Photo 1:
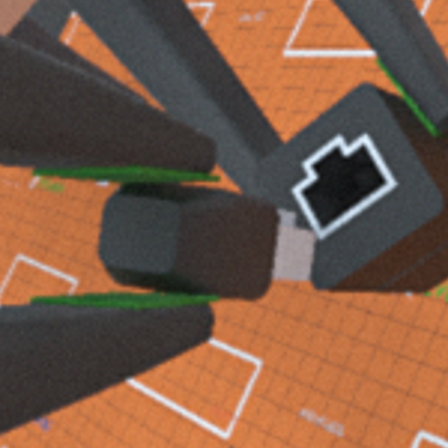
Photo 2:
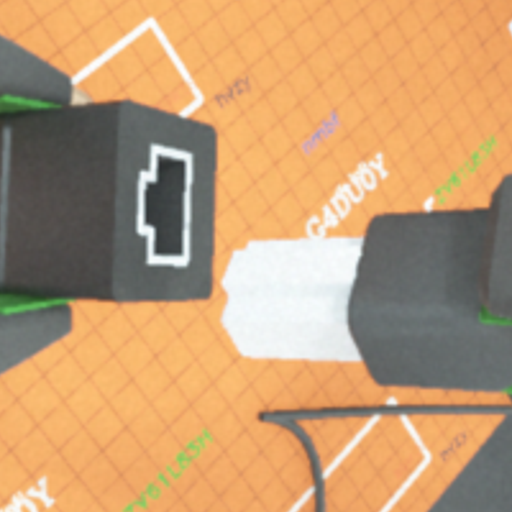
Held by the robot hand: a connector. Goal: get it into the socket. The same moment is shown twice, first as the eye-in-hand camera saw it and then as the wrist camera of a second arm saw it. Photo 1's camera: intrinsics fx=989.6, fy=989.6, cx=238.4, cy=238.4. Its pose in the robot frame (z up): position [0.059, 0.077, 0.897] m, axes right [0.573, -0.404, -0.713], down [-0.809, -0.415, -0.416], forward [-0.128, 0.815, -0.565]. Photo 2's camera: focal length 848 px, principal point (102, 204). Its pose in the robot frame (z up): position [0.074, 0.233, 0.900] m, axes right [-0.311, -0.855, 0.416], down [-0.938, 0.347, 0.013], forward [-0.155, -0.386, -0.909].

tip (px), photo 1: (274, 251)
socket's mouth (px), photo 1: (343, 187)
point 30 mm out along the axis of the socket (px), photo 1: (227, 160)
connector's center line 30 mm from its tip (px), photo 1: (152, 235)
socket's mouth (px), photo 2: (170, 206)
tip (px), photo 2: (244, 298)
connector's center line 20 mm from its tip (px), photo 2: (421, 298)
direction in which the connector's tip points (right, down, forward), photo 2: [-0.81, 0.06, 0.58]
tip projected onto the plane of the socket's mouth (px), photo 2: (186, 294)
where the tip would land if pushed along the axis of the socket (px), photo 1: (301, 254)

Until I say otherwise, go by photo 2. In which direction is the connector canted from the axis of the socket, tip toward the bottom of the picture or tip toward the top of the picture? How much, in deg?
down, 3.2°

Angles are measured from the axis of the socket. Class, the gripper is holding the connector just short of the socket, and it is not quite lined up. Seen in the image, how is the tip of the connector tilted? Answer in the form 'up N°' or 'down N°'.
down 3.2°

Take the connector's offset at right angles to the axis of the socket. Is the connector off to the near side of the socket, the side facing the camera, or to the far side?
far

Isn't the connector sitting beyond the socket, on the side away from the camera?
Yes

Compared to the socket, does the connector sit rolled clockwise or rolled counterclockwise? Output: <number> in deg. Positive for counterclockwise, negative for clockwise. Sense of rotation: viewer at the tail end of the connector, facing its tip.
-39.7

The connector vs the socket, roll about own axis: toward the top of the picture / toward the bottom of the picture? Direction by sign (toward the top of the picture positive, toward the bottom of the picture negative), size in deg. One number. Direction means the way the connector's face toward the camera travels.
39.7
